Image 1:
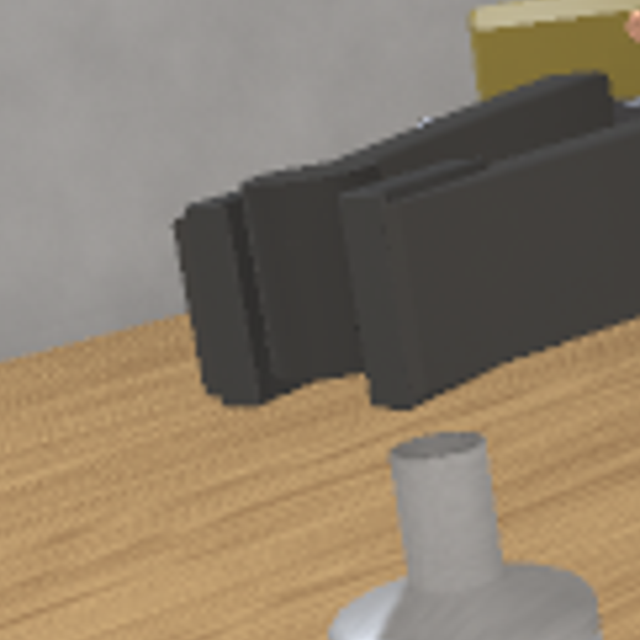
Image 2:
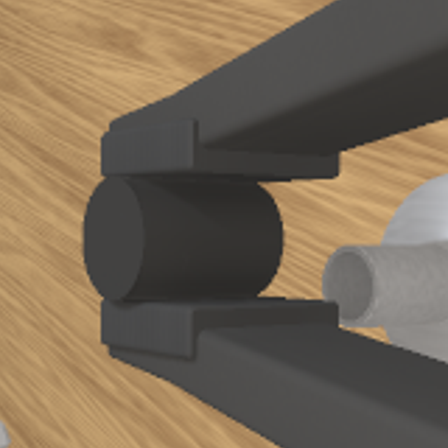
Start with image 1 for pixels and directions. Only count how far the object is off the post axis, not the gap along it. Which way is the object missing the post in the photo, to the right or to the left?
It's missing it to the left.

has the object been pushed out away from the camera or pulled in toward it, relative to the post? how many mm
pulled in toward the camera, 2.3 mm

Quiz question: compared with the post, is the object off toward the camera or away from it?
Toward it
